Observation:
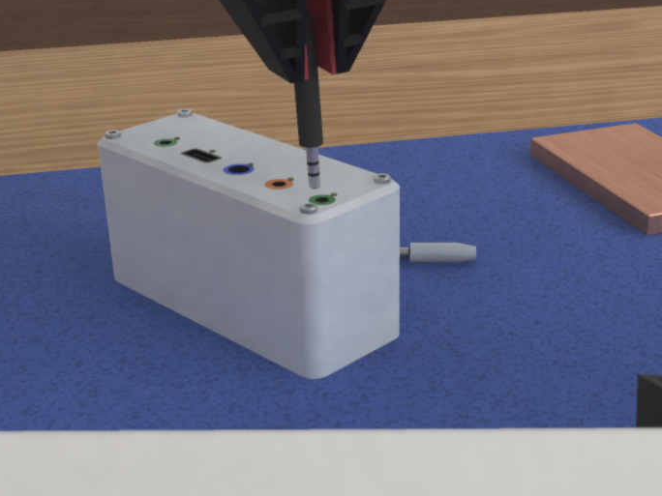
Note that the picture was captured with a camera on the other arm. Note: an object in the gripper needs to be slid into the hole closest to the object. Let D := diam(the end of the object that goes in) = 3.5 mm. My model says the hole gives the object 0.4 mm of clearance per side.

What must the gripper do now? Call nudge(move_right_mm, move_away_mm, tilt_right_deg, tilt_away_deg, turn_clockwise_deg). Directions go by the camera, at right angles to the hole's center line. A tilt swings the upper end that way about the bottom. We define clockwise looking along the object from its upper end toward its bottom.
nudge(2.0, -1.9, 2, 1, 0)
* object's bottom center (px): (314, 187)
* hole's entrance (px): (322, 199)
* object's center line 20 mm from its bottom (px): (309, 123)
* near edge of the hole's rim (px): (322, 202)
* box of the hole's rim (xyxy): [314, 197, 329, 202]
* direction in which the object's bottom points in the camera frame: [0.06, 0.88, 0.47]
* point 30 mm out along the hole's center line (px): (319, 102)
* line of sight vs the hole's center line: 68°
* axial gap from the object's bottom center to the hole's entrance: 3.3 mm
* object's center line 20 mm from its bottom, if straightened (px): (312, 123)
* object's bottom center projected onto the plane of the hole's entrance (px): (315, 197)
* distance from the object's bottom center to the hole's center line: 2.8 mm
